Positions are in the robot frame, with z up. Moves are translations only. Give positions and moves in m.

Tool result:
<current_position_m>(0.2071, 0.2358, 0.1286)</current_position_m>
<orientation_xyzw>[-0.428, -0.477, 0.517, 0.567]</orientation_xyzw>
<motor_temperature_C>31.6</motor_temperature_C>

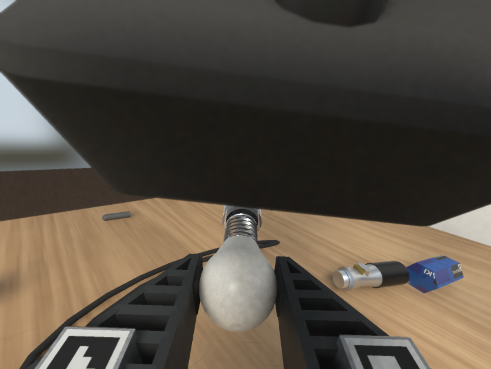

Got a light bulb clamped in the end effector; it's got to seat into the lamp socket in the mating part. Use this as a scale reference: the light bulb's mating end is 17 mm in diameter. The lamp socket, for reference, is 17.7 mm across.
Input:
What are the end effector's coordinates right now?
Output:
(0.2071, 0.2358, 0.1286)
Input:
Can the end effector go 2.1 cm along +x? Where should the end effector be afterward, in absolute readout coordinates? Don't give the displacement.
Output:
(0.2281, 0.2358, 0.1286)
